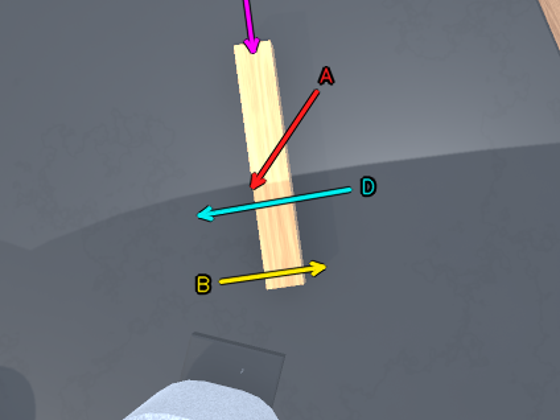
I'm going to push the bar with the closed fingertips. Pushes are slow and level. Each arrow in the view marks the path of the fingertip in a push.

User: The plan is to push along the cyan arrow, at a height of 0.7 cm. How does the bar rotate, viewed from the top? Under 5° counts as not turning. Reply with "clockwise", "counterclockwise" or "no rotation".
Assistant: clockwise
